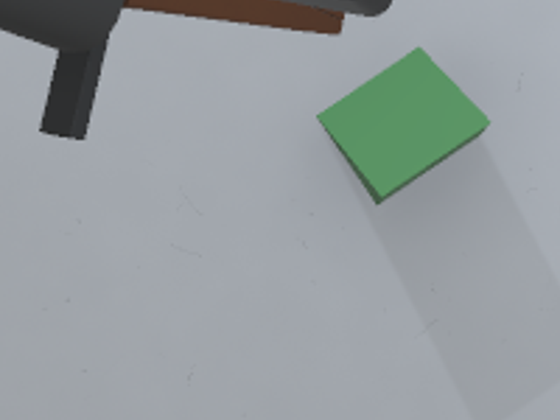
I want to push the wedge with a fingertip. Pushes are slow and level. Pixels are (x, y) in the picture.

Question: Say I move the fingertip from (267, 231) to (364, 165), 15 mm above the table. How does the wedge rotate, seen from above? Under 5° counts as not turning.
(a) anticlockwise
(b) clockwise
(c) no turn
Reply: c
